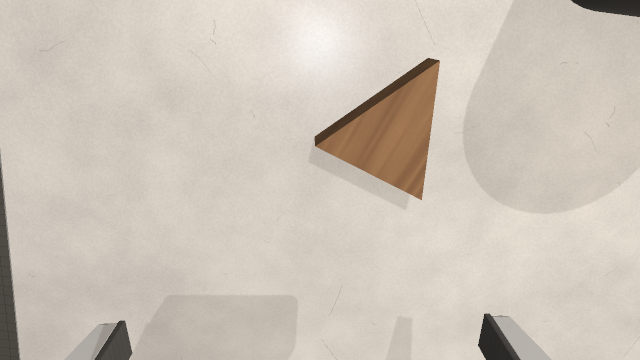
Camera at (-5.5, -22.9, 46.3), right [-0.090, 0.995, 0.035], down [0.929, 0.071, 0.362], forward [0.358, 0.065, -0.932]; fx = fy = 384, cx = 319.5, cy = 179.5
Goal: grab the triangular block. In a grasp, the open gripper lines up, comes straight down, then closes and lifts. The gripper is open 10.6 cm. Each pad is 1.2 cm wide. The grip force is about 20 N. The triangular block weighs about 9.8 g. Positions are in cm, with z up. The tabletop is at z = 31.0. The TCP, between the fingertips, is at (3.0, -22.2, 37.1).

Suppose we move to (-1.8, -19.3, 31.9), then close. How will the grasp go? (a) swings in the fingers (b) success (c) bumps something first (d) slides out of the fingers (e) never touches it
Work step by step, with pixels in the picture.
Open fingertips: (253, 140) and (524, 139)
Their height above the table: 0.9 cm
Way in: clear.
The fingers overlap it by 0.5 cm from their tips.
Width at the pads: 4.2 cm
Once gripped, the pads press on it head-on.
Weight: about 9.8 g
Center of mass: (388, 134), 0.7 cm horizontally from the middle of where it's gripped
The pads can hold that.
Answer: b

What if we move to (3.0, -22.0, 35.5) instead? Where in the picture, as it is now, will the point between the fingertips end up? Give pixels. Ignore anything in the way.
(313, 298)
